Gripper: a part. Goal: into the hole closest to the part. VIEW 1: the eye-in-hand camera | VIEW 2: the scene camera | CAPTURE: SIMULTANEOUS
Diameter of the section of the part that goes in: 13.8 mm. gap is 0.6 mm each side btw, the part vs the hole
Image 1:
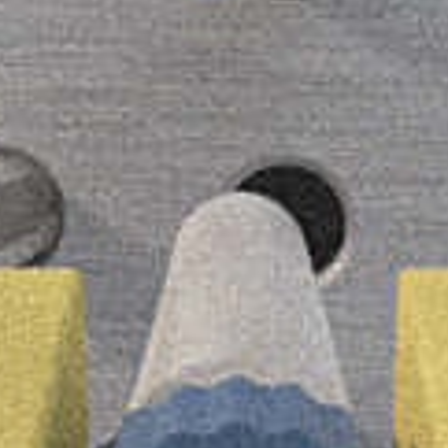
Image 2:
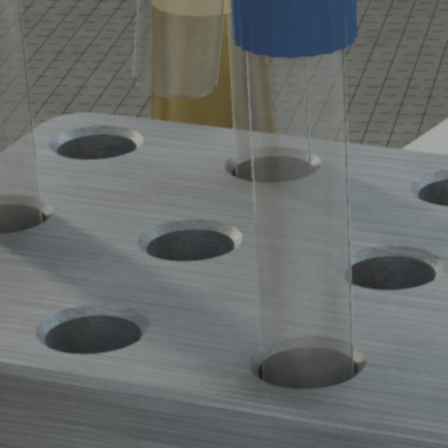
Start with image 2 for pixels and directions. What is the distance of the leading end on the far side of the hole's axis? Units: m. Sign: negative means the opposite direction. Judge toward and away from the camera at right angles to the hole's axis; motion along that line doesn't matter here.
+0.0006

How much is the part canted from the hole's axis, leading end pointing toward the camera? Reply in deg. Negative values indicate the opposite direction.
-4

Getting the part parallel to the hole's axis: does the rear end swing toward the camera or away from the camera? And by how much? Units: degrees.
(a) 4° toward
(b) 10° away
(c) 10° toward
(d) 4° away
d

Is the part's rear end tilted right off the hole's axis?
yes

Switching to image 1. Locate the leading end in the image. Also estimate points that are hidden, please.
(240,256)

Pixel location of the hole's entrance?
(283,226)

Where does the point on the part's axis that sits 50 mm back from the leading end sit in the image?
(240,352)

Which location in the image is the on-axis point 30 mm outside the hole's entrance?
(247,262)

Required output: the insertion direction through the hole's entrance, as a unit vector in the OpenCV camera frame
[0.15, -0.09, 0.98]

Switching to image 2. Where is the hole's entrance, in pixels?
(190,239)

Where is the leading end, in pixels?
(174,83)

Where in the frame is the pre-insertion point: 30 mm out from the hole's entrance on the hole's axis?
(178,69)

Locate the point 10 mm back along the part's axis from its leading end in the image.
(179,25)

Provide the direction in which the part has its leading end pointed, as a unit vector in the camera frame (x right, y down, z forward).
[-0.13, 0.84, 0.52]

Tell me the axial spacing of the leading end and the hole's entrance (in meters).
0.0274 m

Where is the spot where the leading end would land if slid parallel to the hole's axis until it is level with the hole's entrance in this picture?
(184,238)

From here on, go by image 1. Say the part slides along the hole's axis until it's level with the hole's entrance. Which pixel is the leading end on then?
(275,224)

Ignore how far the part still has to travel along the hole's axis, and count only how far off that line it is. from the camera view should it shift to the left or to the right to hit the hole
to the right
